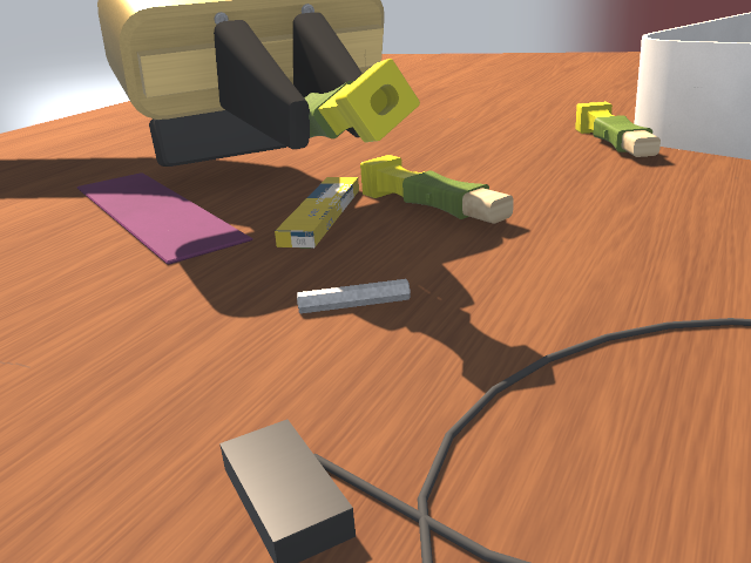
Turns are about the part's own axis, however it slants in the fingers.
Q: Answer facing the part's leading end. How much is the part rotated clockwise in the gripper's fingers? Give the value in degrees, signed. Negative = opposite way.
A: -28
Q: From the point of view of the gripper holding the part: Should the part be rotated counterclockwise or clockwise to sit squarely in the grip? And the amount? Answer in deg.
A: 28° counterclockwise
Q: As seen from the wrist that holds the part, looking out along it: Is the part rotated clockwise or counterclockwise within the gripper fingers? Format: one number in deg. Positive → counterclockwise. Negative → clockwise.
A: -28
